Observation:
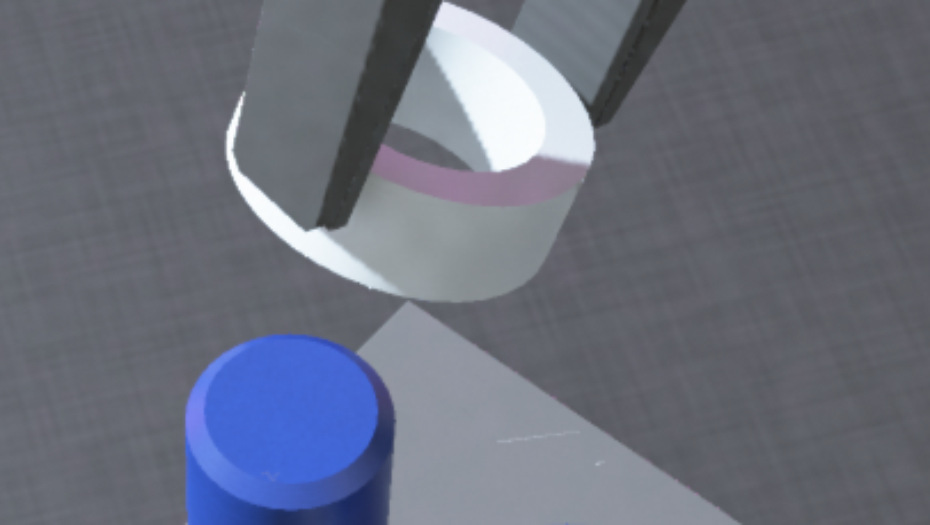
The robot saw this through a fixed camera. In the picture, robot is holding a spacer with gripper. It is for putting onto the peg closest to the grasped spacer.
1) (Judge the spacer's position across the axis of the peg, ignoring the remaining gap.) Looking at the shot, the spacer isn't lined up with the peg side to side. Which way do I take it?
Left

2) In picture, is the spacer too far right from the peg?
Yes

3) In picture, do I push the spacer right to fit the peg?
No

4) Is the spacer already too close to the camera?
No

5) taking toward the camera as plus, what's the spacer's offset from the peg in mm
-2.4 mm

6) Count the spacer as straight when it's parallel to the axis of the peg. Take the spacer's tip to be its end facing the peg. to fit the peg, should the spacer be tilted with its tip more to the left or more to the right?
right

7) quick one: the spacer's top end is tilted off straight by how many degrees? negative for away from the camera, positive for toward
-17°
